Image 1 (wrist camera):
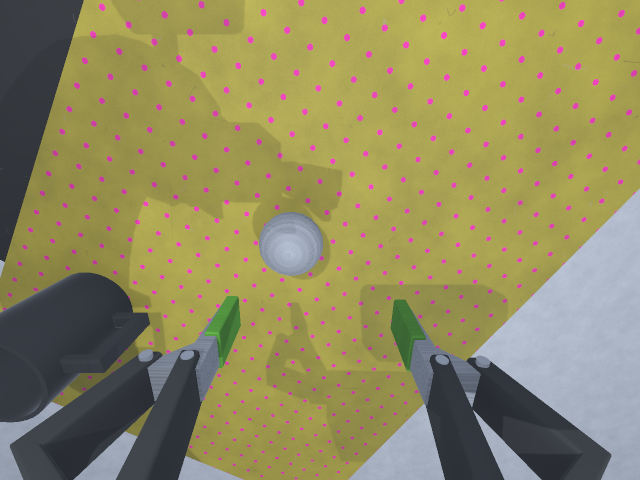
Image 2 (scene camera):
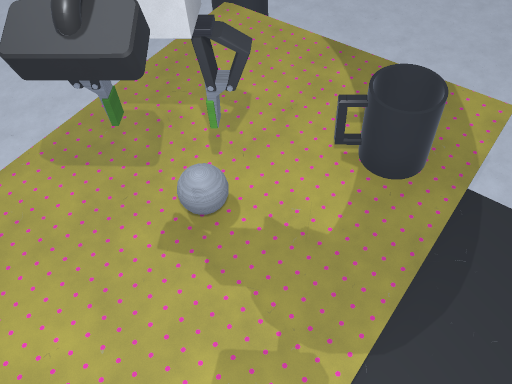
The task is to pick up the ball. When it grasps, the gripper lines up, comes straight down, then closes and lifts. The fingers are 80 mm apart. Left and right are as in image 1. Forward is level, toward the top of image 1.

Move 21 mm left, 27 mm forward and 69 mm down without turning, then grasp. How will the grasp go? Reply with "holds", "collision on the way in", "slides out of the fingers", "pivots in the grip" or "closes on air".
slides out of the fingers

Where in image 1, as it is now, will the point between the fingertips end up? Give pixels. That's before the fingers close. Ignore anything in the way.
[288, 227]

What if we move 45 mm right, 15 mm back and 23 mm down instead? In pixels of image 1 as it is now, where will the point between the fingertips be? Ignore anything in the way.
[389, 312]

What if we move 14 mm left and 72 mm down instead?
[299, 259]

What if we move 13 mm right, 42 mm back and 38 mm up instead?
[343, 441]

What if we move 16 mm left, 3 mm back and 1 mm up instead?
[286, 318]
